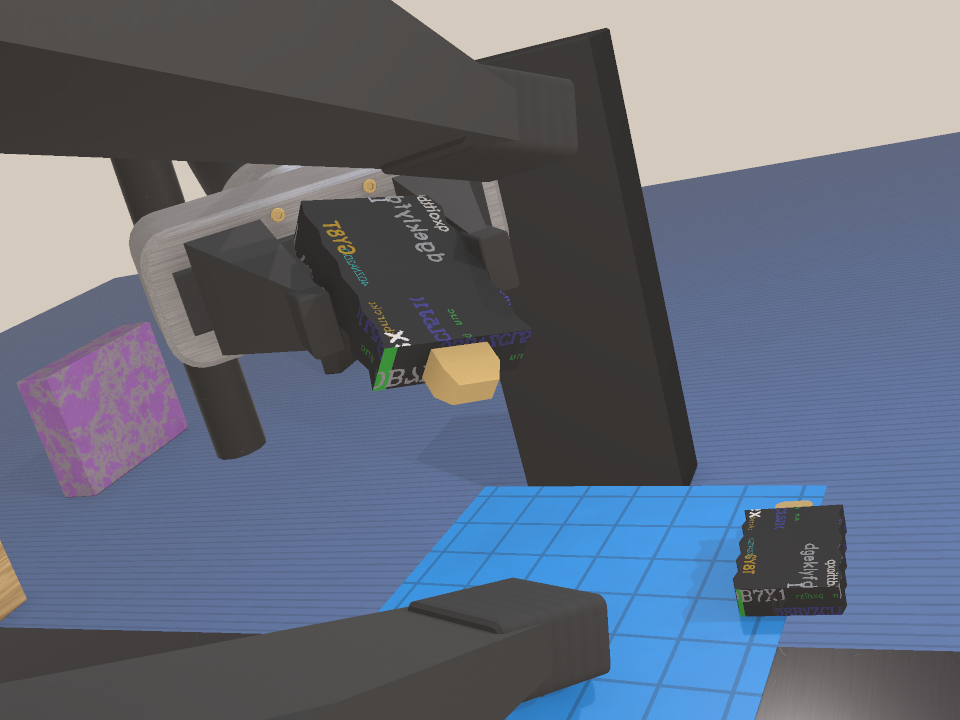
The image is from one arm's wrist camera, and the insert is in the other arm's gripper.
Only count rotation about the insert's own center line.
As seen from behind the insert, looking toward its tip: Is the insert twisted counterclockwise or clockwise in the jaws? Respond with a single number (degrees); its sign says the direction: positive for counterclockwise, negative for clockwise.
18
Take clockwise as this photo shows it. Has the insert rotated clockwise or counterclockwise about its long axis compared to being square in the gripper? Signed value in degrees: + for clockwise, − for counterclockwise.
18
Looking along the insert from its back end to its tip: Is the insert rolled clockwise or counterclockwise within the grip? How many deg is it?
18° counterclockwise
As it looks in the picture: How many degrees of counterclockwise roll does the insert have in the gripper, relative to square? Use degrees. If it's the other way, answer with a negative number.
-18
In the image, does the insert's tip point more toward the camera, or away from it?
toward
